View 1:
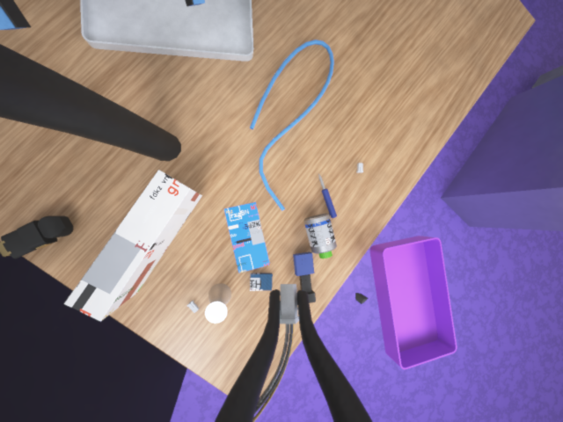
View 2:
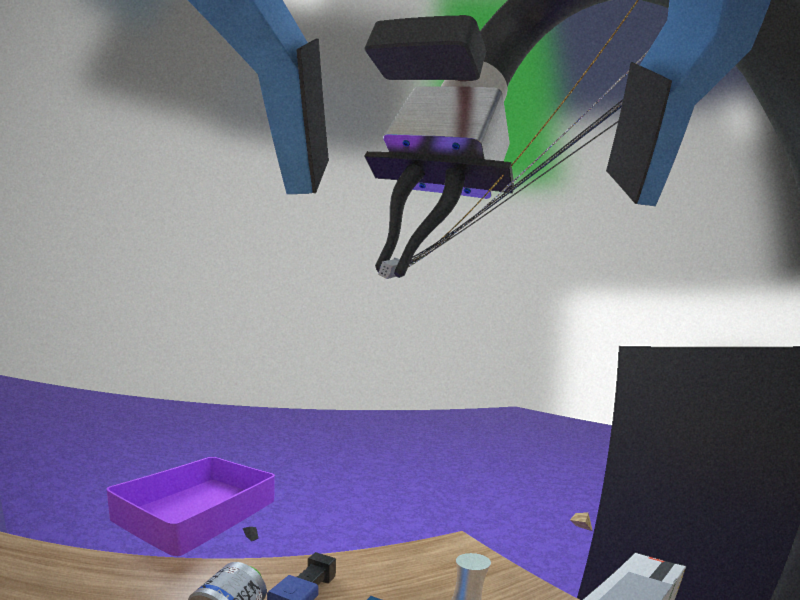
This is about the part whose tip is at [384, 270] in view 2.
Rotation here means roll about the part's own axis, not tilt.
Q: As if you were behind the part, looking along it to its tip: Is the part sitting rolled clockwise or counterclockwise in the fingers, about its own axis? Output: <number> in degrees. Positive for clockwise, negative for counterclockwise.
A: -14
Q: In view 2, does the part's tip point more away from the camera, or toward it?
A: toward
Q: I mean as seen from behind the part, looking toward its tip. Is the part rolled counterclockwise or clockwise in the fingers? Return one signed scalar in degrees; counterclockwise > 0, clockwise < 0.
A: 14
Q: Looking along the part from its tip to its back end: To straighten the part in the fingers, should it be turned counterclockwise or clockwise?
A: counterclockwise
